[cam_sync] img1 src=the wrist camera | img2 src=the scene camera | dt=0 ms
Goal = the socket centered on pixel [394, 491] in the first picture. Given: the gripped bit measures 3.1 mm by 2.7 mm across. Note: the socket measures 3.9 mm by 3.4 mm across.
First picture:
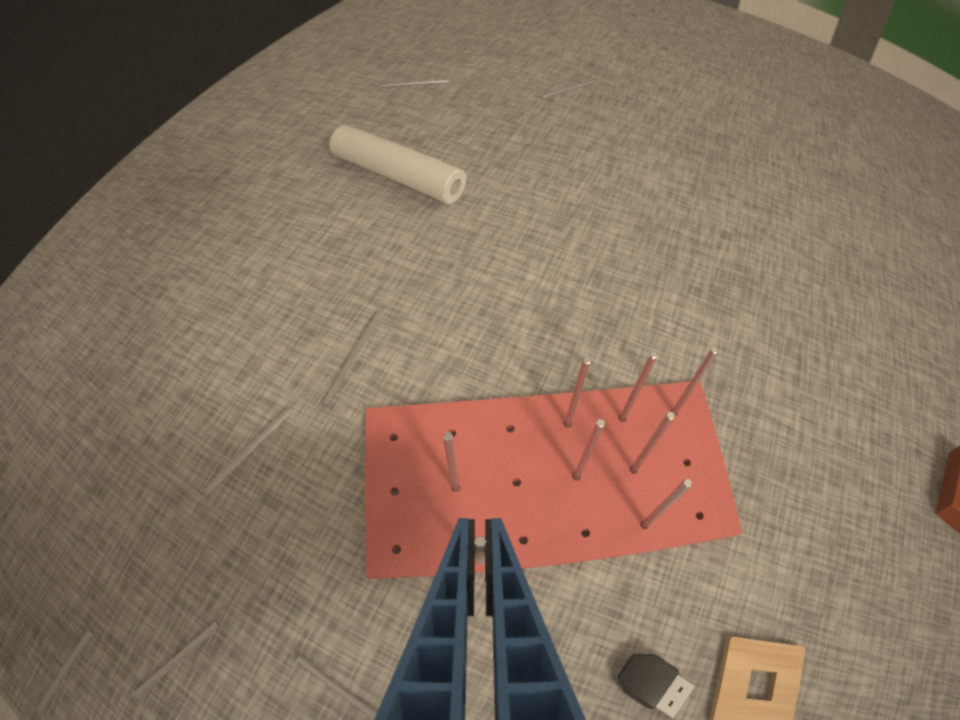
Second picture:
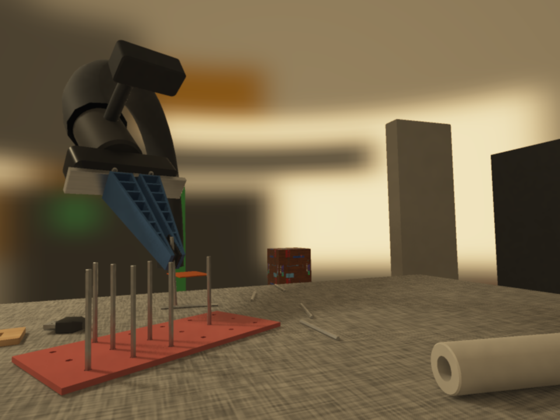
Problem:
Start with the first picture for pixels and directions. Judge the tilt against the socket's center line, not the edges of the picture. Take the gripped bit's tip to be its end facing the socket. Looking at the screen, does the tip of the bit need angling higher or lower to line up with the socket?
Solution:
Lower

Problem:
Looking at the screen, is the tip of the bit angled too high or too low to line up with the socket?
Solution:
Too high

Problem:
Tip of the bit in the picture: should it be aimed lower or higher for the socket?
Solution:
lower

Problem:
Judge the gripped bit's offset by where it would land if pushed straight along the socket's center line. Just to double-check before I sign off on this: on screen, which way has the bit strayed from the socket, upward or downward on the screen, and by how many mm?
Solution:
Downward, 29.3 mm

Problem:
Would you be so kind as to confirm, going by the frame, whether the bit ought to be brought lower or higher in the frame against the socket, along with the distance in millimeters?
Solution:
Higher, 29.3 mm

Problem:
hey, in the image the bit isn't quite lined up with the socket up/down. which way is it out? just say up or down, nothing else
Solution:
down

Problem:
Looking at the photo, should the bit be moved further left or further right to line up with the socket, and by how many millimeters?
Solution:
Further left, 33.2 mm
